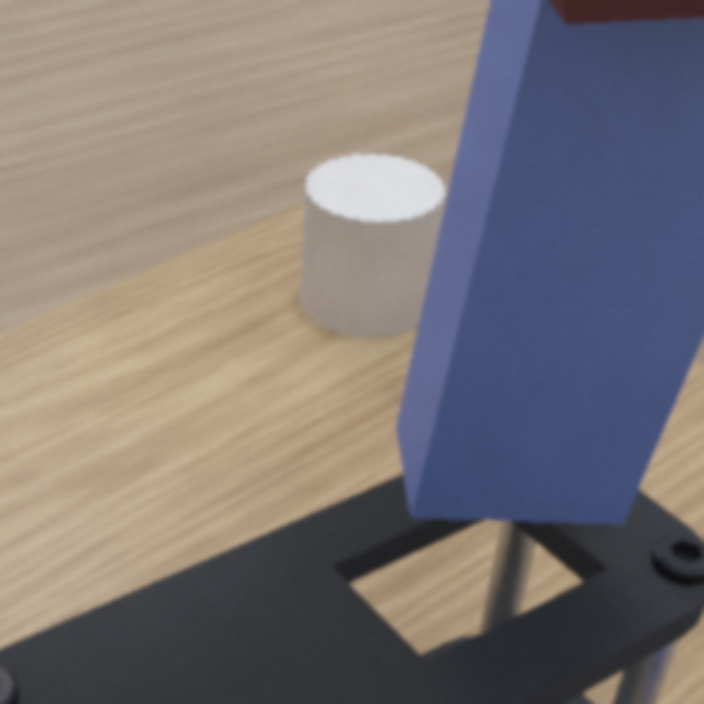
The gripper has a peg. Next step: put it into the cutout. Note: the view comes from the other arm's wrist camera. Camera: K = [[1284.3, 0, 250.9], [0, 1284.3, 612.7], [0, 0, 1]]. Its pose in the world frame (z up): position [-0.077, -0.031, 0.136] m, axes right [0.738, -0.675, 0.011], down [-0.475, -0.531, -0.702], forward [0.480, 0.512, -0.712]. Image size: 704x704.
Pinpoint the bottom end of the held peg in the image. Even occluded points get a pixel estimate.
(506, 475)

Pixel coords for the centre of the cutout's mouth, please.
(469, 567)

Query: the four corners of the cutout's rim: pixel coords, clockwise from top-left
(331, 565), (506, 485), (607, 568), (427, 660)

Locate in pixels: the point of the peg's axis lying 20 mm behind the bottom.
(556, 317)

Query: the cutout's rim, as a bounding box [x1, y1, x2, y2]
[331, 485, 607, 660]

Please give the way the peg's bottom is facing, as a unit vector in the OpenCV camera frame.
[-0.08, 0.65, 0.75]

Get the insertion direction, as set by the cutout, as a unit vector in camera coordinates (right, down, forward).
[-0.01, 0.70, 0.71]

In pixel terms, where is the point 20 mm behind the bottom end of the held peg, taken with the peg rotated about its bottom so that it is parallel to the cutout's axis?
(539, 308)

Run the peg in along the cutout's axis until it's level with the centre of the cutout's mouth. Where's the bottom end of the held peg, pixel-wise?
(492, 548)

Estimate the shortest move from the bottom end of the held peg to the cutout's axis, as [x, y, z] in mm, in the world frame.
[-4.1, -0.3, 0.0]

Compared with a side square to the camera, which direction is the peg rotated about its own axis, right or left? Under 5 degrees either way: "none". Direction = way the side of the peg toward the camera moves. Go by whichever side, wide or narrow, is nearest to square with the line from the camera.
right

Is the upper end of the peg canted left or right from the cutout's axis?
right

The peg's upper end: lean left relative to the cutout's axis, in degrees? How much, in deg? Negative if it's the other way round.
-5

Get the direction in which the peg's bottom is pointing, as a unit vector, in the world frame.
[-0.01, 0.10, -1.00]

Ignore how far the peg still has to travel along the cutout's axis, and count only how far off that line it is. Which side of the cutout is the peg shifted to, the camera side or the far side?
The far side, 3.6 mm.

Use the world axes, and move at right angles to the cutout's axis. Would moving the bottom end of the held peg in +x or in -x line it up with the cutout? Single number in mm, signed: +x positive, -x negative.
-4.1

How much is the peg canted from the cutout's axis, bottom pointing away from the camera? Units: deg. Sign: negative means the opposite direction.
3

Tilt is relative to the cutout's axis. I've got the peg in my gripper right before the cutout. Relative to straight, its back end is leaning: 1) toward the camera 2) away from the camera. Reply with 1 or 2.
1

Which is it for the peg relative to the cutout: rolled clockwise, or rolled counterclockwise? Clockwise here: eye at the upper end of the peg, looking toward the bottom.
clockwise

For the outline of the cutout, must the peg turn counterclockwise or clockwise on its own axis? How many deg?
31 degrees counterclockwise

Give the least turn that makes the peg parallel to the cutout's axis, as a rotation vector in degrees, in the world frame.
[-6, -1, 0]

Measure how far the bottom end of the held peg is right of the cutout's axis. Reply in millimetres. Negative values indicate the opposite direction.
2.0

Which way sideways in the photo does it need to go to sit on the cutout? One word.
left
